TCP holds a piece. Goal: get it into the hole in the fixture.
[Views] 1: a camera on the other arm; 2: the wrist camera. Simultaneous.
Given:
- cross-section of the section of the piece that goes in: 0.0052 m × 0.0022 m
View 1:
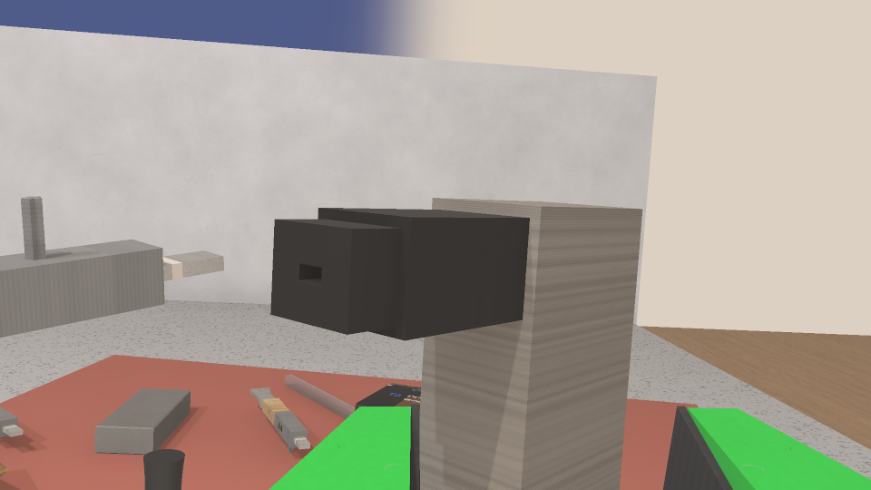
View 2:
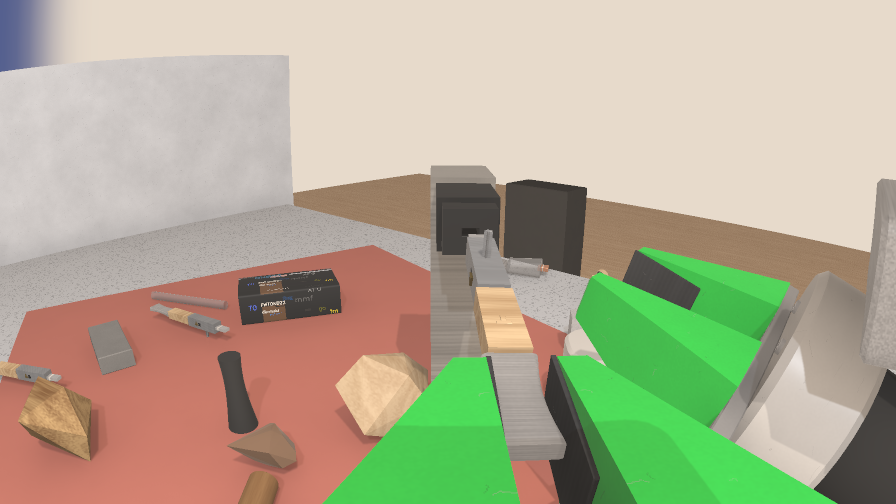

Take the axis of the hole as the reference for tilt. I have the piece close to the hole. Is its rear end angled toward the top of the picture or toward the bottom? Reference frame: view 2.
Bottom
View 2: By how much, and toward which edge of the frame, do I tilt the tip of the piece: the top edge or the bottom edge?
6° toward the bottom edge
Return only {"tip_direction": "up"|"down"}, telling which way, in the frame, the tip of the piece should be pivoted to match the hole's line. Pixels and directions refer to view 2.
{"tip_direction": "down"}
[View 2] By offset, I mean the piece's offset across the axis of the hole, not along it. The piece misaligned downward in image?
No
